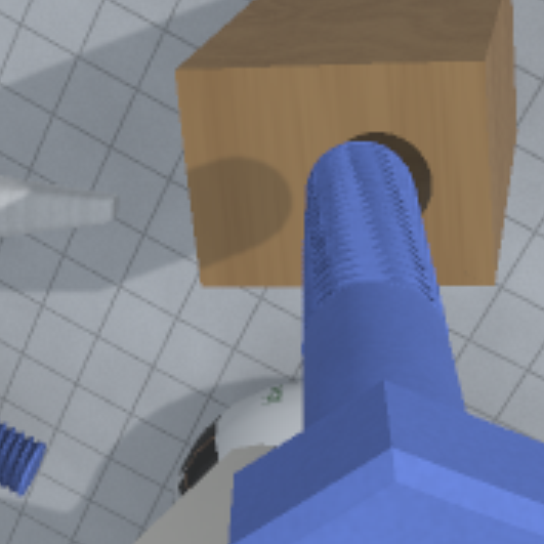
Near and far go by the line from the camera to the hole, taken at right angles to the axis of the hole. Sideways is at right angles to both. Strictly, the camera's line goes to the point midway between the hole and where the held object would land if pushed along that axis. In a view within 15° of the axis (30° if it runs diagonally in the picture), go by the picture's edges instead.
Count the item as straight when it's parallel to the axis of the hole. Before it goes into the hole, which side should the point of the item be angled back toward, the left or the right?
It should be angled back toward the right.
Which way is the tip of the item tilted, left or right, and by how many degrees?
Left, 9 degrees
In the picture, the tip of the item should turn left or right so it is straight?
right
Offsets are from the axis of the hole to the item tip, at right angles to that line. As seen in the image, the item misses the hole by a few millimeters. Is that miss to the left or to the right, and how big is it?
To the left, 2.2 mm
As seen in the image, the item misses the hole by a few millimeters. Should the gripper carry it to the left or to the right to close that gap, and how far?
To the right, 2.2 mm
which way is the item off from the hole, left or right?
left
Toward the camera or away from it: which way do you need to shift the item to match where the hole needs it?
Away
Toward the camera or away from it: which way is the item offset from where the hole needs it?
Toward
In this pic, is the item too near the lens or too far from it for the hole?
Too near
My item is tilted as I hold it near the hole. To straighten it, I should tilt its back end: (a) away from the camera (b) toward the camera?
a
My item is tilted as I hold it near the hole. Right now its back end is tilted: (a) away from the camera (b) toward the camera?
b
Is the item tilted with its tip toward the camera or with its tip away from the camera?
It's tilted 6° with its tip away from the camera.
